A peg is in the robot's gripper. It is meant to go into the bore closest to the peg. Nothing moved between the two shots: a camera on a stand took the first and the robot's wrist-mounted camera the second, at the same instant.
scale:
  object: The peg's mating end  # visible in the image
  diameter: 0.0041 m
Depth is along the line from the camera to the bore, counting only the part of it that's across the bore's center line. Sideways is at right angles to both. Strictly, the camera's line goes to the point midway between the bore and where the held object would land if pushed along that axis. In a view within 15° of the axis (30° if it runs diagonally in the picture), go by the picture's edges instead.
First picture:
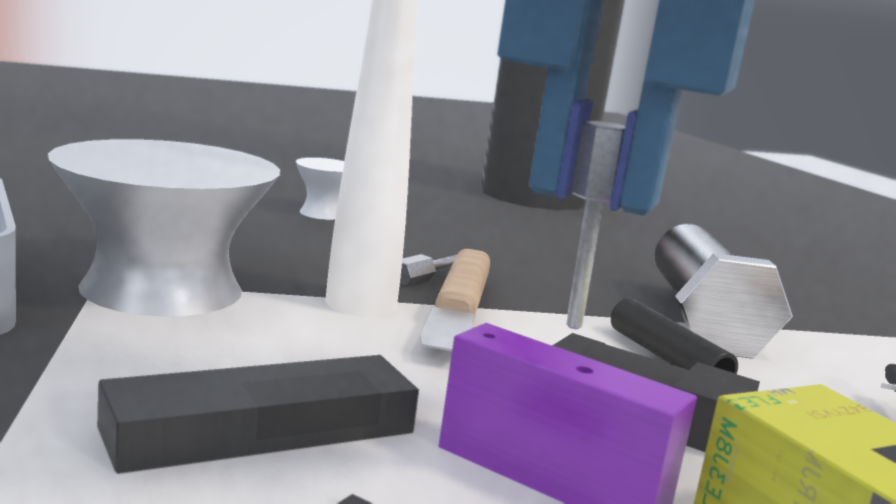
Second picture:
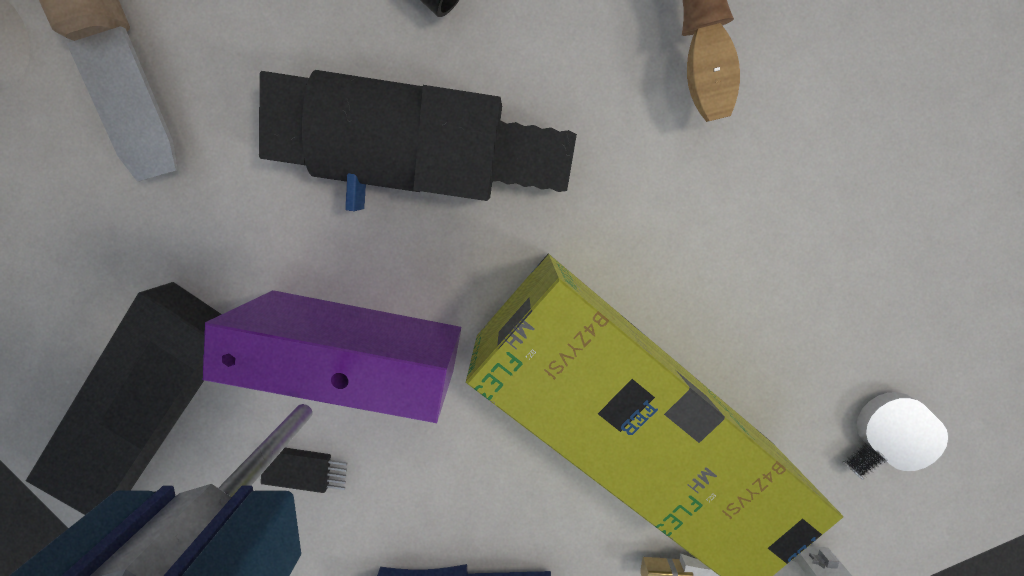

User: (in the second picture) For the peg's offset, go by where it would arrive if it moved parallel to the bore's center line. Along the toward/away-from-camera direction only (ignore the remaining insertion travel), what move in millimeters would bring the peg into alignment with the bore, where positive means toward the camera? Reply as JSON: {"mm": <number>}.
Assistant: {"mm": 4.6}
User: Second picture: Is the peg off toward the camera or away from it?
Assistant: away
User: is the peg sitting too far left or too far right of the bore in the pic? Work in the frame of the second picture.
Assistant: too far left
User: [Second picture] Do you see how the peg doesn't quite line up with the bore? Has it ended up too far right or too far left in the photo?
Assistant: It's ended up too far left.
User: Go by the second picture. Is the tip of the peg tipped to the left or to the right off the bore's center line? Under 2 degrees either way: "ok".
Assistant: ok
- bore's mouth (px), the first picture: (584, 369)
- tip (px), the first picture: (573, 327)
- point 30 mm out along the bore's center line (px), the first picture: (605, 258)
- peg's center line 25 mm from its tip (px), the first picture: (589, 232)
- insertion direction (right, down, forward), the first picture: [-0.13, 0.95, 0.28]
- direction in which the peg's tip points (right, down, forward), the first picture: [-0.11, 0.95, 0.28]
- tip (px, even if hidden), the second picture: (305, 410)
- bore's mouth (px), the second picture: (339, 380)
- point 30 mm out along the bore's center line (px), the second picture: (283, 447)
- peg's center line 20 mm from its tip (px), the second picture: (258, 461)
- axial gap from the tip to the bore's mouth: 11.3 mm
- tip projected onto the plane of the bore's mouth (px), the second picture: (324, 389)
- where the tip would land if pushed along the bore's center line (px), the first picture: (566, 368)
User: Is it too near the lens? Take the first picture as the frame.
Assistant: Yes
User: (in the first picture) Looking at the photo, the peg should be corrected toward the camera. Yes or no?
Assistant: No
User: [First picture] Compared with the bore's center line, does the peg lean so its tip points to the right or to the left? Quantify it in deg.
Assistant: 0.8 degrees right
